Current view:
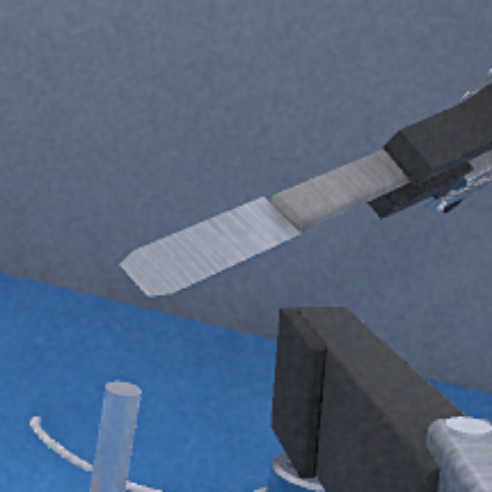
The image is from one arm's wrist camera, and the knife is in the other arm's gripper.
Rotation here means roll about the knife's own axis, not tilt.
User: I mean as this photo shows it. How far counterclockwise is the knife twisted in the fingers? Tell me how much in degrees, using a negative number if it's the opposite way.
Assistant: 8
